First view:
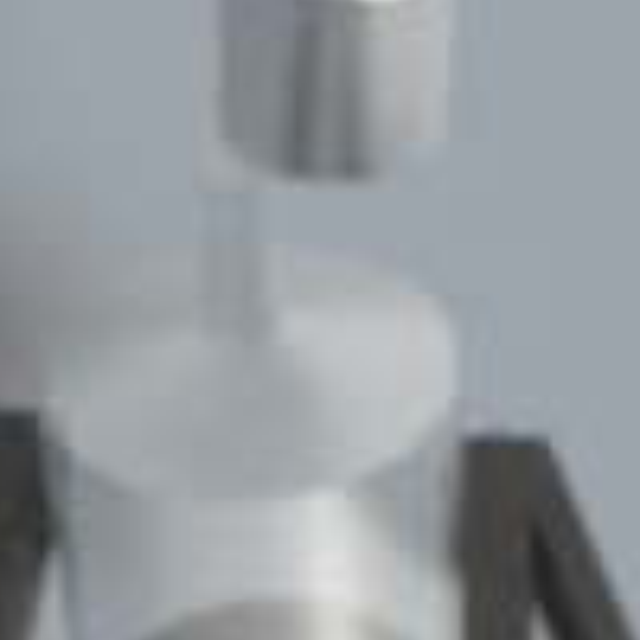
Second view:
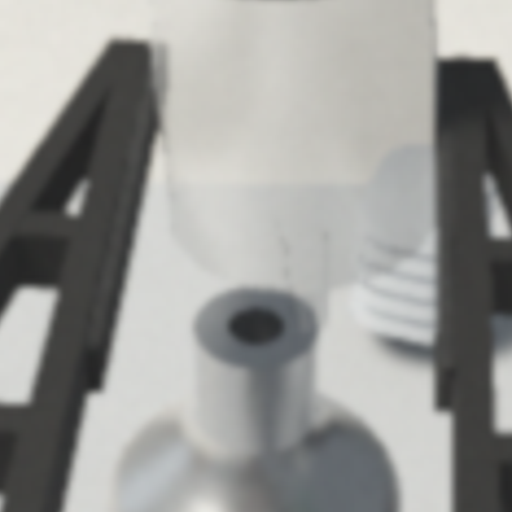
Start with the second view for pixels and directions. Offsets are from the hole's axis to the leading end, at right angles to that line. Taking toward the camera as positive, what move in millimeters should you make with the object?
-1.9 mm
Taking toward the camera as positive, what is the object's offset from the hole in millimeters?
1.9 mm
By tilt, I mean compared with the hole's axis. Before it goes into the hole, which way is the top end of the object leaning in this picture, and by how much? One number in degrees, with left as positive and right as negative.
3.9°
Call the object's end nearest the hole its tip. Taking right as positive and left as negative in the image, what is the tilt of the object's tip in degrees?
3.9°
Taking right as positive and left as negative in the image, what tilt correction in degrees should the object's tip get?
-3.9°
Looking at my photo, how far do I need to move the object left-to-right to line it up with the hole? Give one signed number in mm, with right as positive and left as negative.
-4.9 mm
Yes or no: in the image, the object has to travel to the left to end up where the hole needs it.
Yes
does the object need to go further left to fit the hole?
yes
